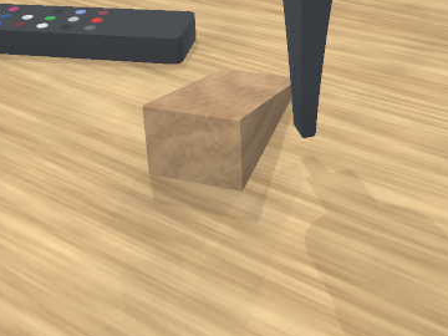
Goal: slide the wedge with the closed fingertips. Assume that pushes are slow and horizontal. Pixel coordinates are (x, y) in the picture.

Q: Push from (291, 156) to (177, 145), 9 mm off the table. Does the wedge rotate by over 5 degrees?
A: Yes
